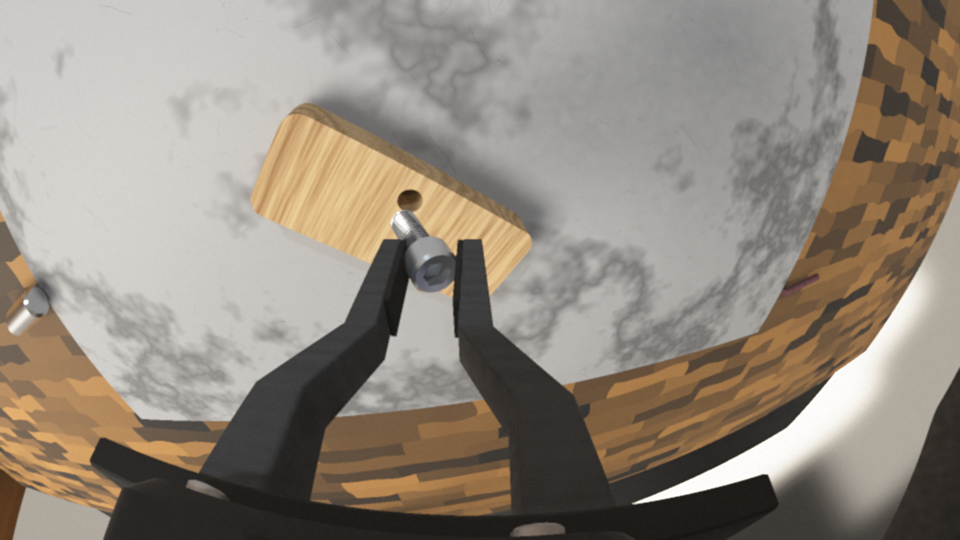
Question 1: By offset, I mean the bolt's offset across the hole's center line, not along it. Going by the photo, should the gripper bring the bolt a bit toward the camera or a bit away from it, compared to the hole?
A bit away from the camera, 6 mm.
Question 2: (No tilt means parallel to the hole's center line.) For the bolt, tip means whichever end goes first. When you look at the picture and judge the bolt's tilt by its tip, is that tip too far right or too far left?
The tip is too far left.
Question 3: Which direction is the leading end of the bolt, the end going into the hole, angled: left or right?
left
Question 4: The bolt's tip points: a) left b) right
a
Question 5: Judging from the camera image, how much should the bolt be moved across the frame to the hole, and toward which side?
3 mm toward the right
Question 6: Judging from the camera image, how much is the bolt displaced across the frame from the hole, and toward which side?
3 mm toward the left
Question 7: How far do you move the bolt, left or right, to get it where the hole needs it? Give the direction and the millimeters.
3 mm right
